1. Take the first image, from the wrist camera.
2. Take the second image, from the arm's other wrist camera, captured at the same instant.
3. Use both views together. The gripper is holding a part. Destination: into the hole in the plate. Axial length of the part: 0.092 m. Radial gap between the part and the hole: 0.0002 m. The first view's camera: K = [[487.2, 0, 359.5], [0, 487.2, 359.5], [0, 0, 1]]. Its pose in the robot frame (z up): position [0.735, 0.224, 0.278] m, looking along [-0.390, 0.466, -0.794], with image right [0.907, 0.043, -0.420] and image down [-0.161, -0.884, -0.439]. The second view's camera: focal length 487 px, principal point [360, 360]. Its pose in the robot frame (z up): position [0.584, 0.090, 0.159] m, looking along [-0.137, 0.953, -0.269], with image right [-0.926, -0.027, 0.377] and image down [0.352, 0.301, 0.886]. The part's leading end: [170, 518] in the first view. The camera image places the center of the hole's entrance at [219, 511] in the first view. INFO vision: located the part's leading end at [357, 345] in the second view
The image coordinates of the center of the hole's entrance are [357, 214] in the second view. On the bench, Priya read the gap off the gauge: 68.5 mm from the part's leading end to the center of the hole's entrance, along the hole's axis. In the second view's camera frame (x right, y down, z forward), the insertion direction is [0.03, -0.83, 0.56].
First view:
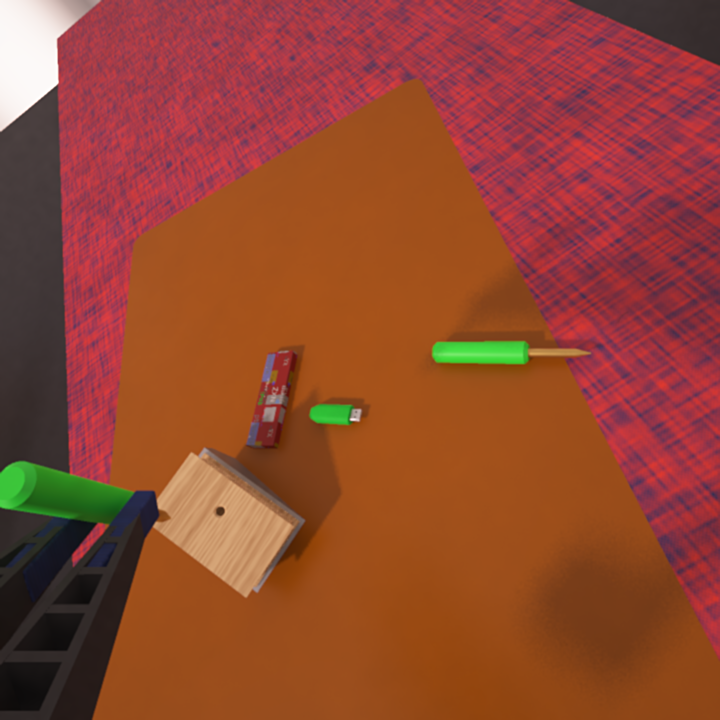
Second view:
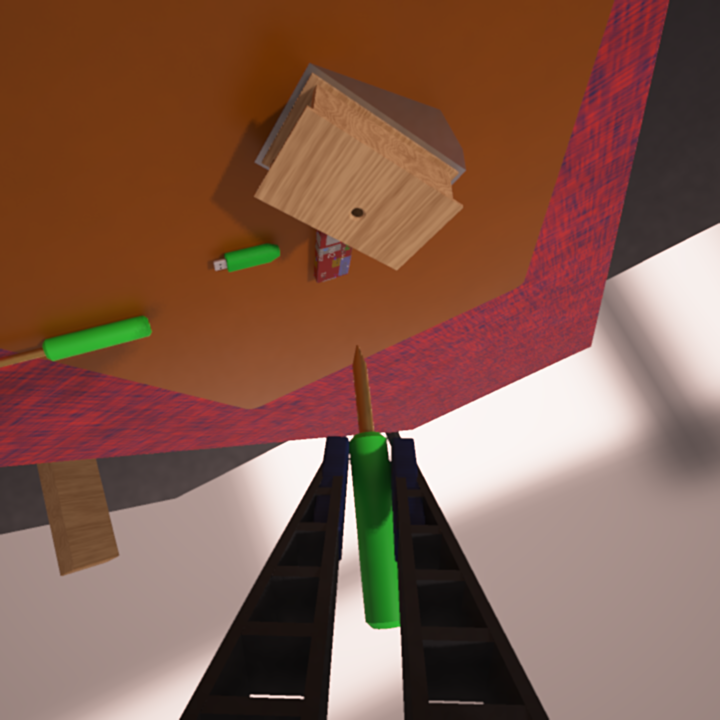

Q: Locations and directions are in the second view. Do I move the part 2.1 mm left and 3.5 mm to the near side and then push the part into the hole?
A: No. Swing the part's back end 8° left and 12° to the near side, pivoting on its tip. Then make that move, and push it straight in.
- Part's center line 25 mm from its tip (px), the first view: [140, 511]
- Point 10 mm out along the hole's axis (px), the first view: [214, 513]
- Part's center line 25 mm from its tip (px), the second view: [364, 410]
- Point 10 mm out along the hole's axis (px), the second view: [356, 229]
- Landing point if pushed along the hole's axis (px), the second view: [361, 220]
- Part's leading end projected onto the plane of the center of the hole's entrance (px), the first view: [217, 505]
